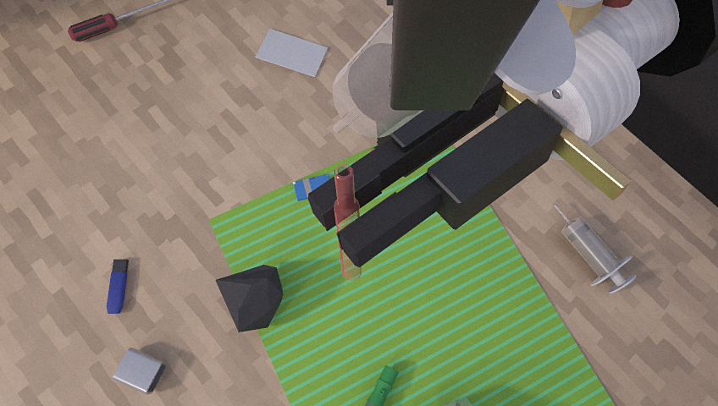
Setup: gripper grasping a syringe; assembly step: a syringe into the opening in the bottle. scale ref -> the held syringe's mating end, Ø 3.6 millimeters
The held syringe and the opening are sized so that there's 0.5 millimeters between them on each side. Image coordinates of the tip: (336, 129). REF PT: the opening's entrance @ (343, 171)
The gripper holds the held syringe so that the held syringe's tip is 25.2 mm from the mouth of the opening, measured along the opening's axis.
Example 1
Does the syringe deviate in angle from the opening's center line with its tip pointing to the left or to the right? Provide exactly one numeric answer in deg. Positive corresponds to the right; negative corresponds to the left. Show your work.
Tip at (336, 129)
30 mm back along its center line: (379, 90)
If it were straight, that would be at (330, 61)
The difference has a component of 46.6 px to the right
At about 3.56 px/mm, that's 46.6 / 3.56 = 13.1 mm
Its tail end leans asin(13.1 / 30) = 26° that way, so its tip points to the left
=> -26
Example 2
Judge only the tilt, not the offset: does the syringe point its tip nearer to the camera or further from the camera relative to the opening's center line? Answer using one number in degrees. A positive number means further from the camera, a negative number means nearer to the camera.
18
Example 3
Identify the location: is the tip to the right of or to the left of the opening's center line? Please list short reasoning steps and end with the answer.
Tip at (336, 129), opening at (343, 171)
Gap along the axis ≈ 25.2 mm
Pushed straight in, it lands at (340, 171)
Its miss has a component of 3.1 px to the left
Scale that way ≈ 2.67 px/mm
Offset = 3.1 / 2.67 = 1.2 mm
=> left
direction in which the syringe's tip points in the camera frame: [-0.44, 0.24, 0.87]
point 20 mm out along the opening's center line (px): (341, 138)
